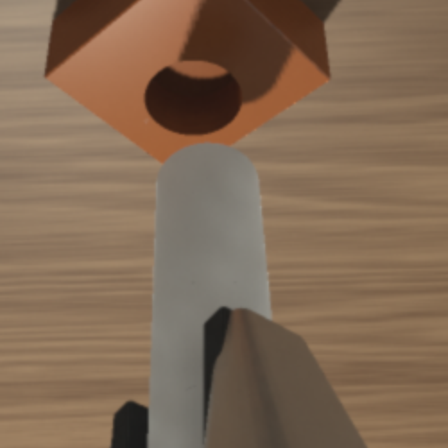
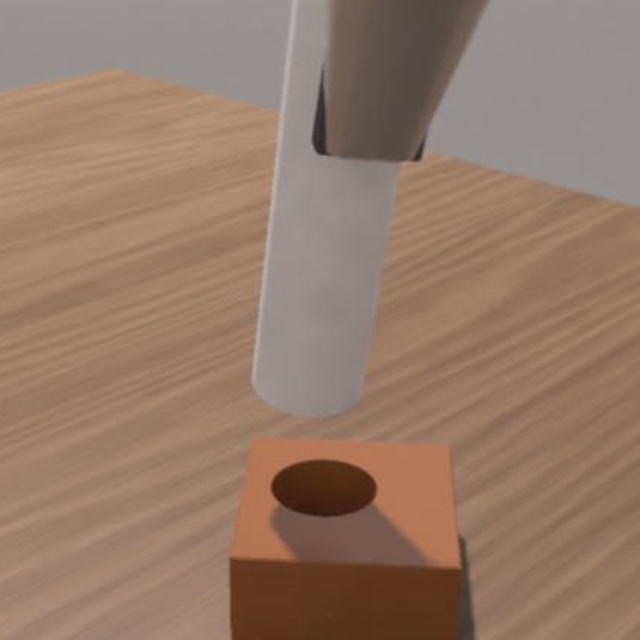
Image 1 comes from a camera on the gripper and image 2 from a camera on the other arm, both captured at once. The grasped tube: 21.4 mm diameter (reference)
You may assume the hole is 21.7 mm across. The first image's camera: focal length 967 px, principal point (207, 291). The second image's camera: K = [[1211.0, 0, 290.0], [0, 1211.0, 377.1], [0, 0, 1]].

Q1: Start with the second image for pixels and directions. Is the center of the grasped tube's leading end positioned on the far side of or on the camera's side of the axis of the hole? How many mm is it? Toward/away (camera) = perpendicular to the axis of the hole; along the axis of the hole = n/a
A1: camera's side, 0.4 mm
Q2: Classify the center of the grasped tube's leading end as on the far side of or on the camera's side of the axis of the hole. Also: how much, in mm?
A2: camera's side, 0.4 mm
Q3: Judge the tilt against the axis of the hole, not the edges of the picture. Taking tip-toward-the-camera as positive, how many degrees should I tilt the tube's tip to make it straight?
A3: 7 degrees
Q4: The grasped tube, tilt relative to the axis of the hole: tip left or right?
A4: left
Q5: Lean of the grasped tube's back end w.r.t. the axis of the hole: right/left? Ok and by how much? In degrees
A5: right, 6 degrees
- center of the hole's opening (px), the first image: (193, 99)
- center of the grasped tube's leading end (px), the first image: (207, 185)
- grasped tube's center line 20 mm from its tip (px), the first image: (209, 248)
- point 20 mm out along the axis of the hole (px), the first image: (193, 164)
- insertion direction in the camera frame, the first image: [-0.01, -0.80, 0.61]
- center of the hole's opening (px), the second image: (324, 487)
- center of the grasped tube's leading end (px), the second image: (306, 383)
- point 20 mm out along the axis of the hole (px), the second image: (326, 400)
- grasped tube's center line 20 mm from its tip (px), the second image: (319, 295)
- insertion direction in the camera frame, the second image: [-0.01, 0.89, 0.46]
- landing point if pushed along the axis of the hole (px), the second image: (305, 487)
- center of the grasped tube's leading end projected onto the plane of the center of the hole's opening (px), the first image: (206, 107)
